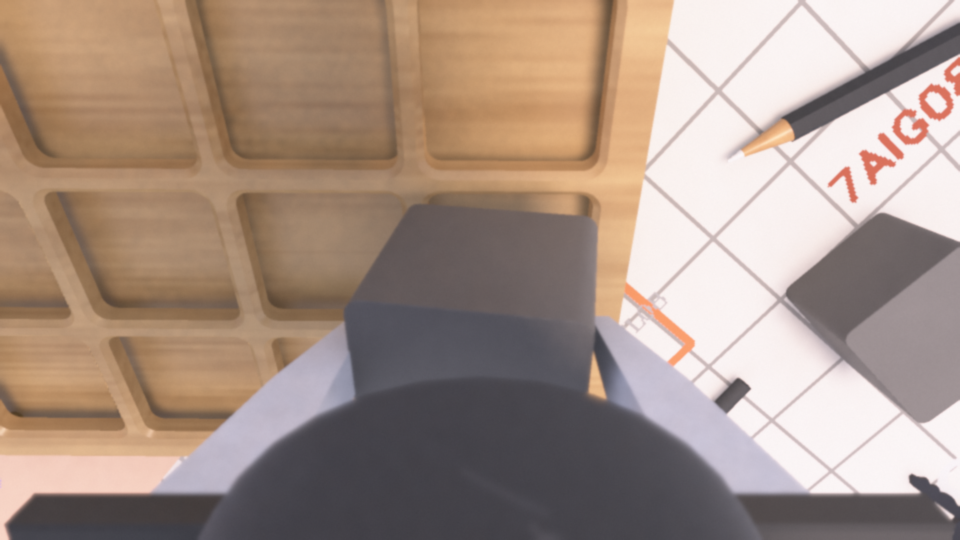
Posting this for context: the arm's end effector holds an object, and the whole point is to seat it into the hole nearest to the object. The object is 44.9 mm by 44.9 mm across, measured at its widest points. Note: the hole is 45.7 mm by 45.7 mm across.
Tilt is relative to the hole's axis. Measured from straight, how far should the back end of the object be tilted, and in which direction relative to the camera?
5.9°, away from the camera
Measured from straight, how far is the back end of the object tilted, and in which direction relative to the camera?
5.9°, toward the camera
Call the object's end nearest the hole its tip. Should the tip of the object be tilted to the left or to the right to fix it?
The tip should be tilted to the left.
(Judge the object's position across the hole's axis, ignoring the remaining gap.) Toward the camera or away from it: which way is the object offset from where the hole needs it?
Toward
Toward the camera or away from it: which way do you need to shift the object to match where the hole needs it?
Away
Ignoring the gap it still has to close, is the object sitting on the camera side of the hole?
Yes
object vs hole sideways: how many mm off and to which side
2.8 mm, left
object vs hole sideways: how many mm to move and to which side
2.8 mm, right
